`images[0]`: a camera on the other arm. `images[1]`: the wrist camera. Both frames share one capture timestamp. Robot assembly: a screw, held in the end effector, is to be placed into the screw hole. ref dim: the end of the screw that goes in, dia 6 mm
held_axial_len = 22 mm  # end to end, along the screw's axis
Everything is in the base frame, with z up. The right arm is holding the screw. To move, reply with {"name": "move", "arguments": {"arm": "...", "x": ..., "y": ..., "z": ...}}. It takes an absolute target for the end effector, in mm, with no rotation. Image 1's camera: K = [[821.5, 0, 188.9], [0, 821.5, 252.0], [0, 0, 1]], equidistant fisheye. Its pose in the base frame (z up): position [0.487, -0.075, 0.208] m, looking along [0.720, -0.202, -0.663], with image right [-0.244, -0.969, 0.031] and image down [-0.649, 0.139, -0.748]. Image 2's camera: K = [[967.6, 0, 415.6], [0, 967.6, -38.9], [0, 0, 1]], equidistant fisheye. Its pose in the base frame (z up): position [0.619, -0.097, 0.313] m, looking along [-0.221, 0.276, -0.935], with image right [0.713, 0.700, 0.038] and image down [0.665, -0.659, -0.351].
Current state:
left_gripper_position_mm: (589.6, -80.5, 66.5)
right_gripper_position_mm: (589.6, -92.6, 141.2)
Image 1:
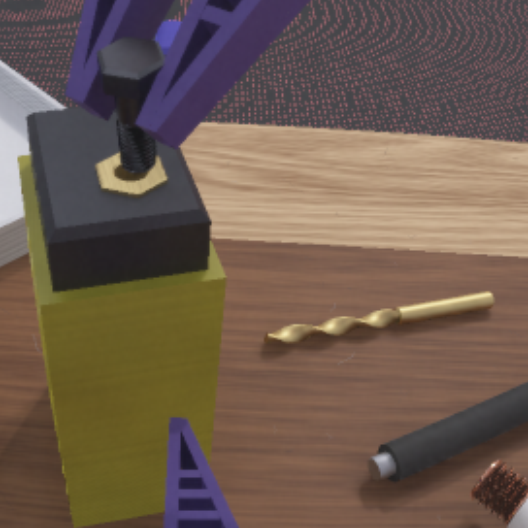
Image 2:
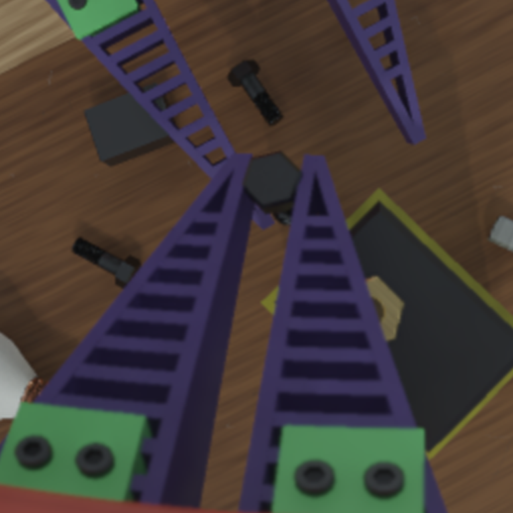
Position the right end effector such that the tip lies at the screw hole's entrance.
{"name": "move", "arguments": {"arm": "right", "x": 613.6, "y": -95.8, "z": 122.1}}
